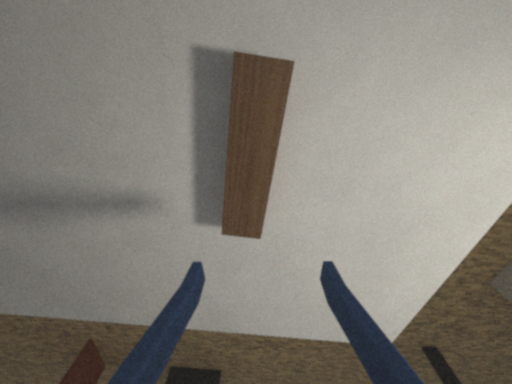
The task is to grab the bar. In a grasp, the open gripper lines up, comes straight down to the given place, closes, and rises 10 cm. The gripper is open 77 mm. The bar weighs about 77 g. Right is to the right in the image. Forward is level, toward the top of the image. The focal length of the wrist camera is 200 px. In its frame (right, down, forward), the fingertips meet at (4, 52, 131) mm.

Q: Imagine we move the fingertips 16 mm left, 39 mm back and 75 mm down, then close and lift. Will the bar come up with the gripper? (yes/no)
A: no

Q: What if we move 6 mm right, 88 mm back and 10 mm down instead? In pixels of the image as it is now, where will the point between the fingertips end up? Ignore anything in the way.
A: (267, 329)

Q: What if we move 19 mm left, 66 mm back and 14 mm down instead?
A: (238, 310)

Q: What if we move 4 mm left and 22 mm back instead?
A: (256, 292)

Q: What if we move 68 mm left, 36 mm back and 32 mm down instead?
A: (184, 269)
